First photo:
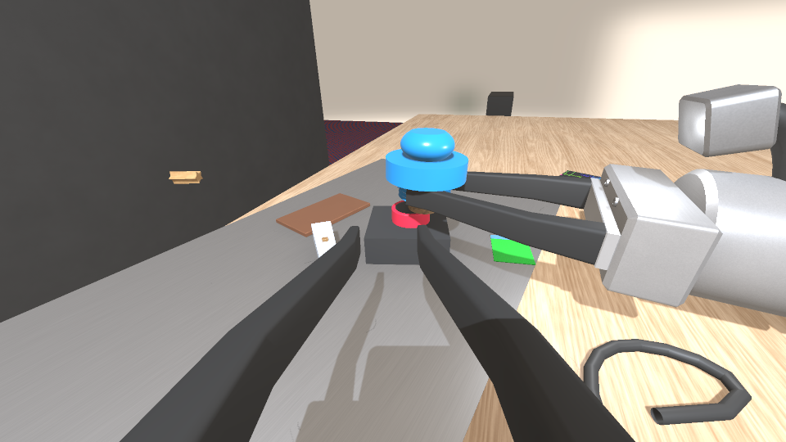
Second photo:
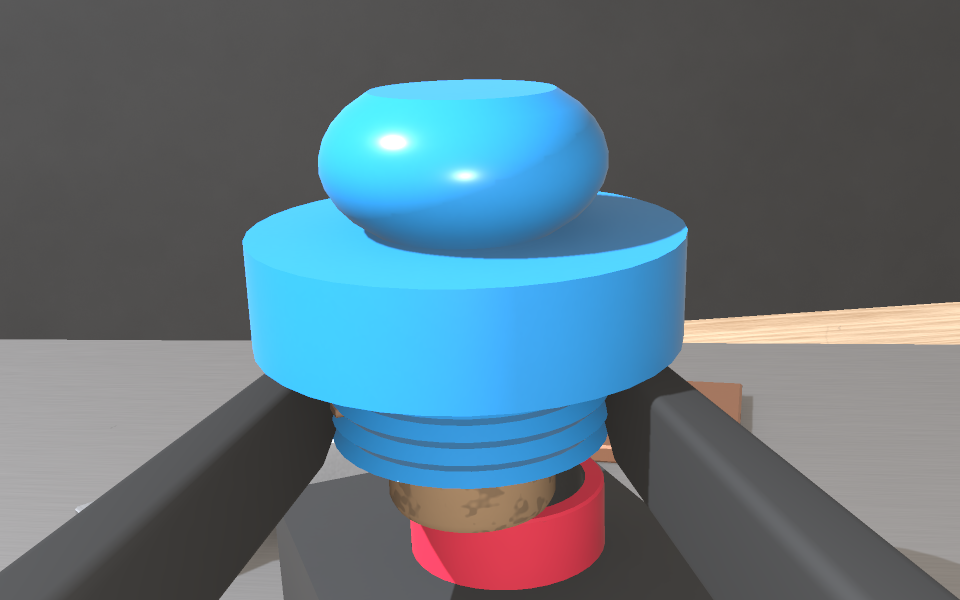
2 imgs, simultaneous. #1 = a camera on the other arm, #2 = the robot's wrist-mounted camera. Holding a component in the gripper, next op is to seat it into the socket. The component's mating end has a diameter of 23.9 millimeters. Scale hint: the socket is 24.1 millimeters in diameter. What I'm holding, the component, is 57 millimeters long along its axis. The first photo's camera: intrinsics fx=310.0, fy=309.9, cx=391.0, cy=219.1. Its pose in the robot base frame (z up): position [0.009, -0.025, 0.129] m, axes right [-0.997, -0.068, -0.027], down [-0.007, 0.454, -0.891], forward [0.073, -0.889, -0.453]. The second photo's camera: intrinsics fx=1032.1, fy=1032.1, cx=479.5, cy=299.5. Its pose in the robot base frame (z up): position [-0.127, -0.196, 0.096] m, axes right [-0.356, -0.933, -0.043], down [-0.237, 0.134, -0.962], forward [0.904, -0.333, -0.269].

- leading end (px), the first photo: (423, 207)
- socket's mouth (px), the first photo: (410, 207)
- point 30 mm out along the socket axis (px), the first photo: (410, 170)
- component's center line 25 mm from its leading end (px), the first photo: (425, 176)
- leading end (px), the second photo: (472, 492)
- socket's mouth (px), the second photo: (505, 476)
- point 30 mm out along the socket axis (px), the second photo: (498, 291)
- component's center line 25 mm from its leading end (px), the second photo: (468, 328)
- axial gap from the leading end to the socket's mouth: 3.4 mm
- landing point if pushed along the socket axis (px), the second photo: (473, 513)
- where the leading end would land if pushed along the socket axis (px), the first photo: (423, 211)
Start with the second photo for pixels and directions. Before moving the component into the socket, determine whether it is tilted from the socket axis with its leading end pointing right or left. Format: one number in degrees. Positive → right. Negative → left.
-1
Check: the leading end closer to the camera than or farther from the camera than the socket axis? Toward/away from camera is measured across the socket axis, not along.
closer
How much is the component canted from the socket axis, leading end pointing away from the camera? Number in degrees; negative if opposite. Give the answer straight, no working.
2
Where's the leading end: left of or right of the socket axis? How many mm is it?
5.0 mm left
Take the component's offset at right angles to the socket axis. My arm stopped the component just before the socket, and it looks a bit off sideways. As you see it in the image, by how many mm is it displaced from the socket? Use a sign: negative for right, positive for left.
+5.0 mm
